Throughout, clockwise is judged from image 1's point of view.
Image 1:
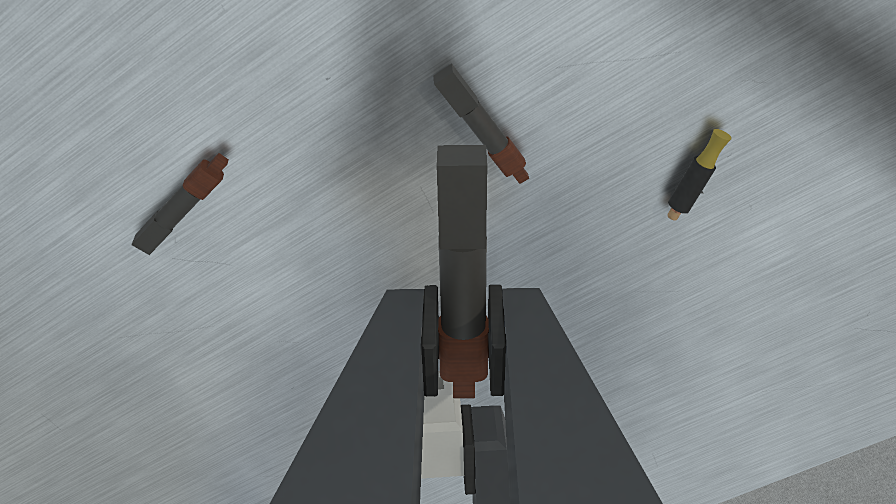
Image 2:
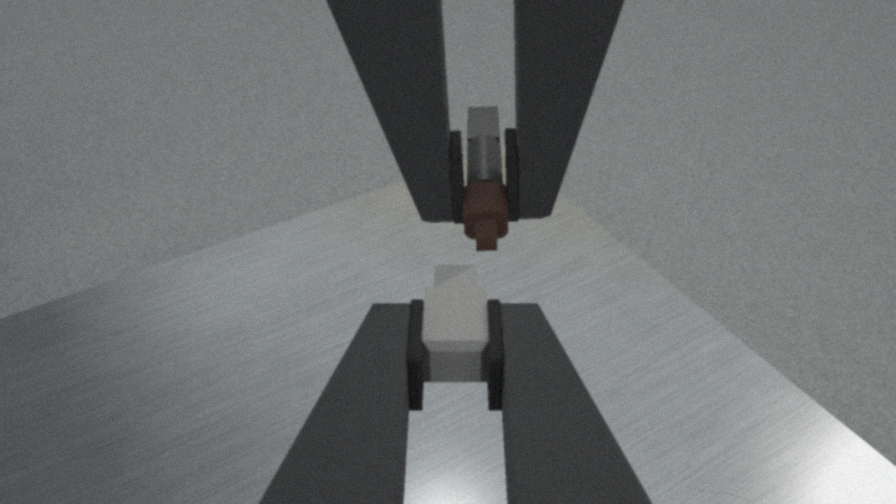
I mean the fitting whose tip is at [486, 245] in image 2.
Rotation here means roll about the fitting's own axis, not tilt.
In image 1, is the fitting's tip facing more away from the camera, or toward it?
away
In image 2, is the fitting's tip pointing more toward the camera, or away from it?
toward
